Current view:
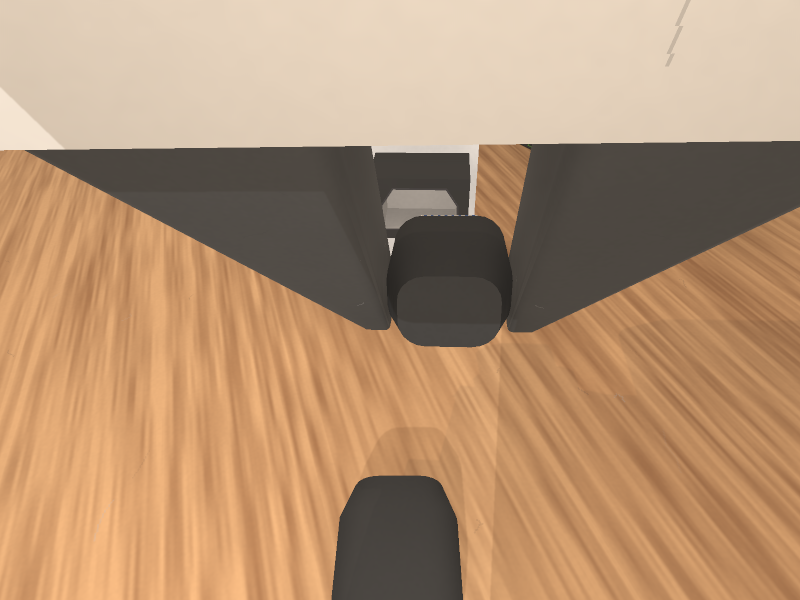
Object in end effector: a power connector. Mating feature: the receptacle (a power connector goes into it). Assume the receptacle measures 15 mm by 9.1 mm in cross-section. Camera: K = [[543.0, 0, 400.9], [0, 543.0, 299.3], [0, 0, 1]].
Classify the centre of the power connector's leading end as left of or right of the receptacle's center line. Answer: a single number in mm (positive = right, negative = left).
6
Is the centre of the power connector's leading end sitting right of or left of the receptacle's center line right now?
right
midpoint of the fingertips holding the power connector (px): [448, 301]
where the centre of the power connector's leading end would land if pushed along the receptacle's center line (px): [449, 208]
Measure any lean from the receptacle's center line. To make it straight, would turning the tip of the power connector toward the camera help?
Yes
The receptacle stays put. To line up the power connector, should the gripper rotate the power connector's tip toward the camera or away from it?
Rotate the tip 11.8° toward the camera.
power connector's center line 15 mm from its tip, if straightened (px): [448, 286]
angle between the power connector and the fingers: 52.4 deg
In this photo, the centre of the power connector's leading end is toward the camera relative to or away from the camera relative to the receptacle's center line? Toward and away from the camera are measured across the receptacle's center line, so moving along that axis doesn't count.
toward
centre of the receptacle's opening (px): [419, 209]
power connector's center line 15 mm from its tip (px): [448, 270]
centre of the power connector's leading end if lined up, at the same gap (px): [416, 238]
